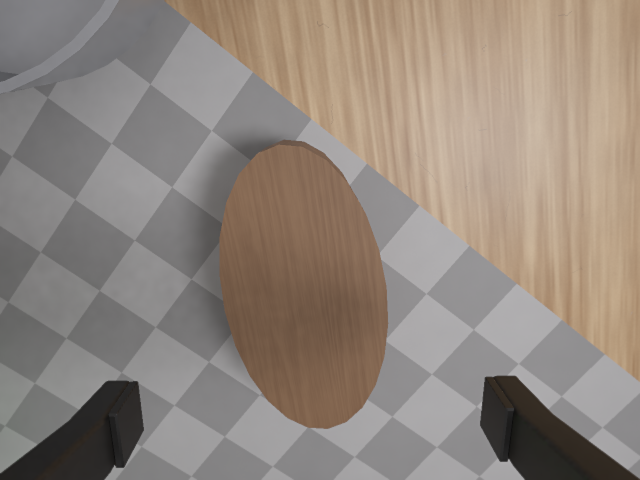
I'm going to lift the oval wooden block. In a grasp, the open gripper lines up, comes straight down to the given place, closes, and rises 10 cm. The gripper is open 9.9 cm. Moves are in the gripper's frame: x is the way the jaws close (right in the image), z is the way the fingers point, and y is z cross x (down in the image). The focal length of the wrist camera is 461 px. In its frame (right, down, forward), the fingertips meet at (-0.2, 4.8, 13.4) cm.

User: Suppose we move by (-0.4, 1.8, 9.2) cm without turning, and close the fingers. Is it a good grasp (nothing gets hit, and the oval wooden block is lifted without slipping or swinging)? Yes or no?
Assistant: Yes

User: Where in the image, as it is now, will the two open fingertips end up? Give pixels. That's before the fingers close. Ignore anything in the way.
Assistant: (203, 323) and (404, 321)

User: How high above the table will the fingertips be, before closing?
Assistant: 1.9 cm
